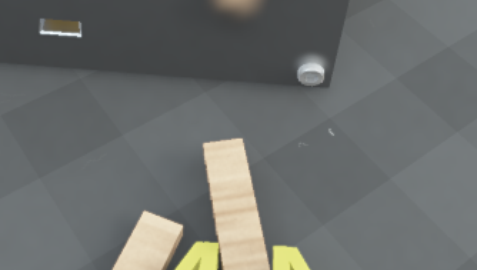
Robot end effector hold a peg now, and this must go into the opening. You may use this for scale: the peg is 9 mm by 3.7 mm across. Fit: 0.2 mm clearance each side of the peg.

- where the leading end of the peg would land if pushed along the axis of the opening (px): [227, 70]
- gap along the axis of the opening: 23.2 mm
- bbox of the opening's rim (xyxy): [39, 19, 79, 35]
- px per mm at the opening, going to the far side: 2.9
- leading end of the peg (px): [222, 145]
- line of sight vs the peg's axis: 55°
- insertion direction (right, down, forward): [0.03, -0.64, 0.76]
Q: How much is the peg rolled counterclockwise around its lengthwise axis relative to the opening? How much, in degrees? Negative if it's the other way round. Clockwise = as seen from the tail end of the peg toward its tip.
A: 3
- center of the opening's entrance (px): [59, 27]
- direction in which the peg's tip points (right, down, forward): [-0.18, -0.65, 0.74]
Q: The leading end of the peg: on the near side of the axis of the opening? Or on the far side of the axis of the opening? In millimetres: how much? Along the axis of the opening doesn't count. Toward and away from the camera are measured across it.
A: far side, 5.1 mm
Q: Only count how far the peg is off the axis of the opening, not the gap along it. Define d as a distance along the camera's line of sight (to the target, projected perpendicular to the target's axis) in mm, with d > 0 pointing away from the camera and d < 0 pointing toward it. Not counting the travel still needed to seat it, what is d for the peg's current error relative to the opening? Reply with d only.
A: 5.1
